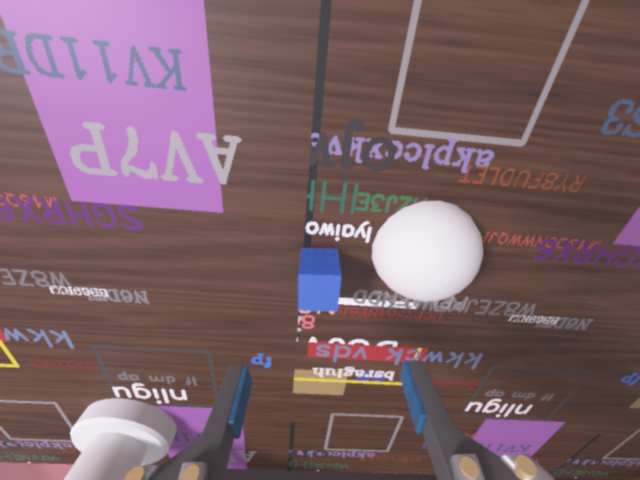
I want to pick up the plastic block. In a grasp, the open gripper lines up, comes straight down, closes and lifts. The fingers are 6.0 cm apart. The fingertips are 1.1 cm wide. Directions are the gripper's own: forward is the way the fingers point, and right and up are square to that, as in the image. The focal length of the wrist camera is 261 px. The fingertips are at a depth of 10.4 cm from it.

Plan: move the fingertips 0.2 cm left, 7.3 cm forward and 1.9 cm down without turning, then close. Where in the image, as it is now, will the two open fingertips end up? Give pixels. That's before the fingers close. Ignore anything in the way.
(275, 291) and (363, 288)

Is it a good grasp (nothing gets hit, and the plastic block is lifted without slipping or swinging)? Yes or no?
Yes
